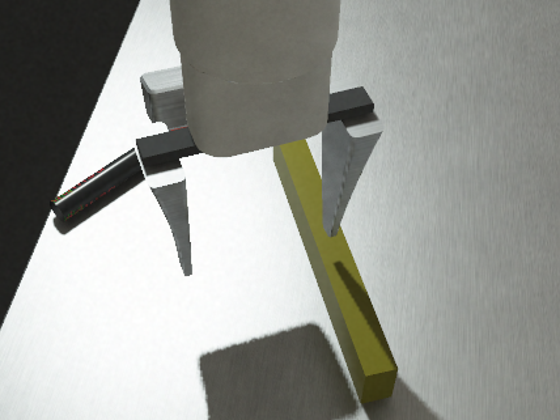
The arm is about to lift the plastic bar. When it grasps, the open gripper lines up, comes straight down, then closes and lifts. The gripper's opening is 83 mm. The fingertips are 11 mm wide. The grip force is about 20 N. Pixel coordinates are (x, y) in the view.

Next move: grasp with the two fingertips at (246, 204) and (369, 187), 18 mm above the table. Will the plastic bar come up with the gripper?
Yes.
